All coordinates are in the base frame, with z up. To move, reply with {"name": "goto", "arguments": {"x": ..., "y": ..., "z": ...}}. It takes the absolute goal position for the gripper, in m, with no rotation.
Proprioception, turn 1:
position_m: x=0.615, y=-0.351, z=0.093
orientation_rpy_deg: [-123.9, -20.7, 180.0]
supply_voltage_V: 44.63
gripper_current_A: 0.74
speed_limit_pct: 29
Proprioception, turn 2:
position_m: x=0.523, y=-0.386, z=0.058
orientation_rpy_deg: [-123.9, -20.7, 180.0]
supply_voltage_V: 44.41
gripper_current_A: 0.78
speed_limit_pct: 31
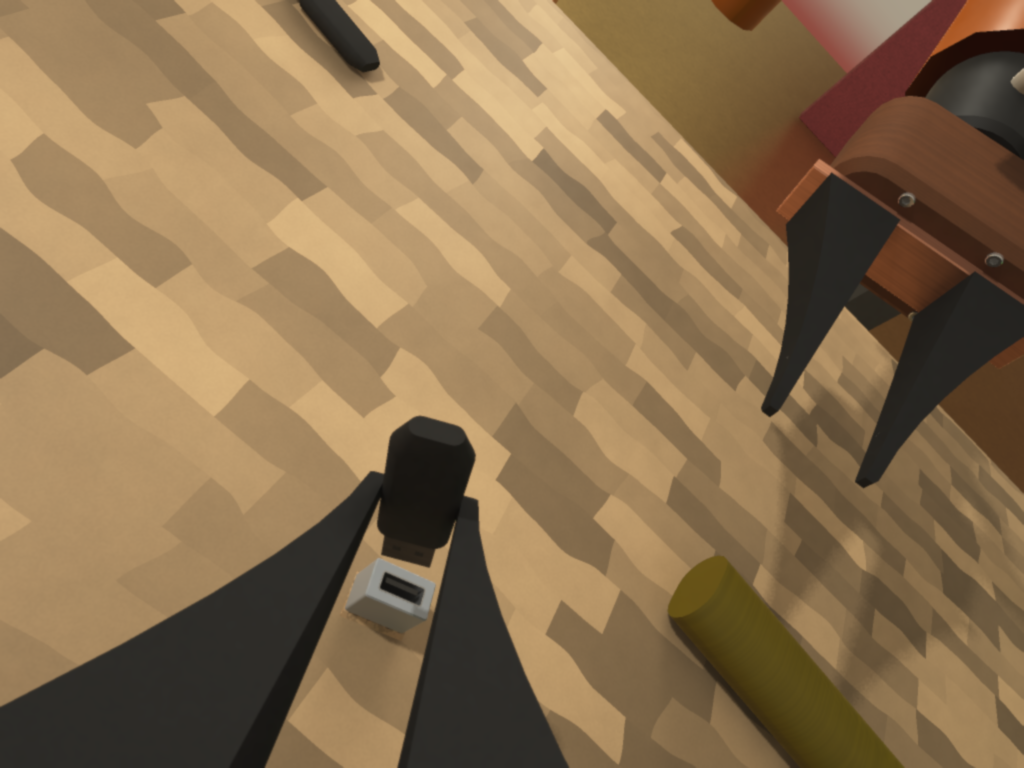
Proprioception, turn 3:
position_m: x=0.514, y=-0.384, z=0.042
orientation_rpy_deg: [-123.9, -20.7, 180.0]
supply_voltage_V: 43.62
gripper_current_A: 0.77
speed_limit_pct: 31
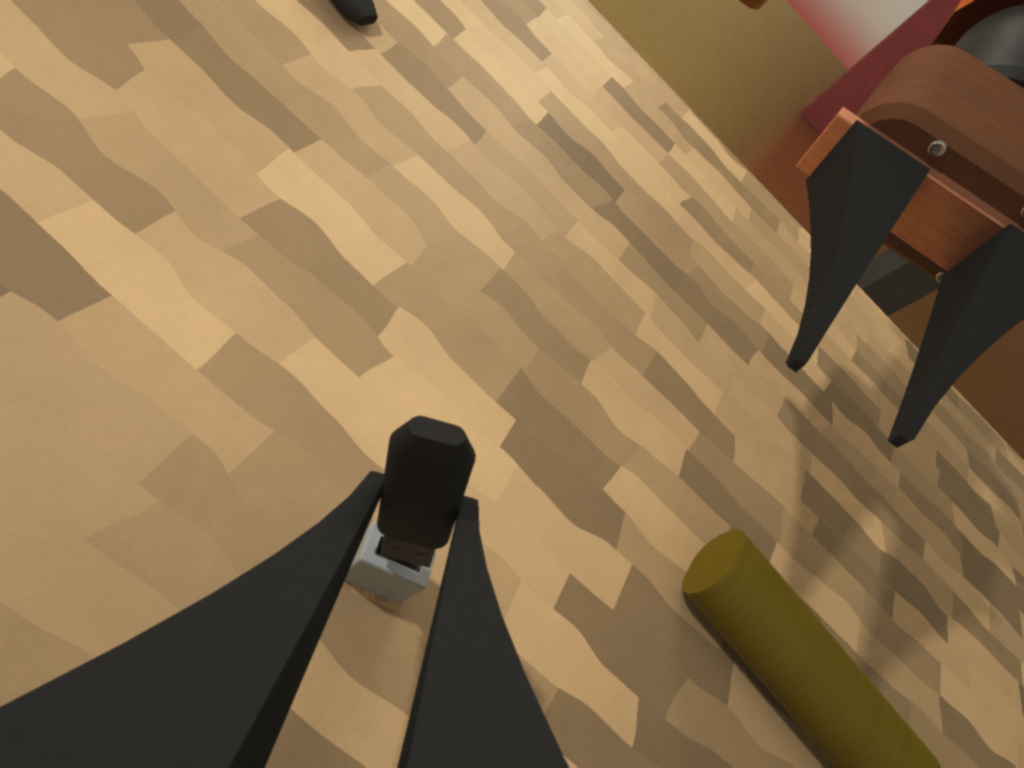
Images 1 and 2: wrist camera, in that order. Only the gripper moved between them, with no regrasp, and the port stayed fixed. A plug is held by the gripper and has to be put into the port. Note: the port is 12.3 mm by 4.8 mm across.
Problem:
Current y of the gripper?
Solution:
-0.384
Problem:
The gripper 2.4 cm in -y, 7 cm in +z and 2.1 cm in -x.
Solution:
{"name": "goto", "arguments": {"x": 0.493, "y": -0.408, "z": 0.112}}
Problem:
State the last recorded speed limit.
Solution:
31%
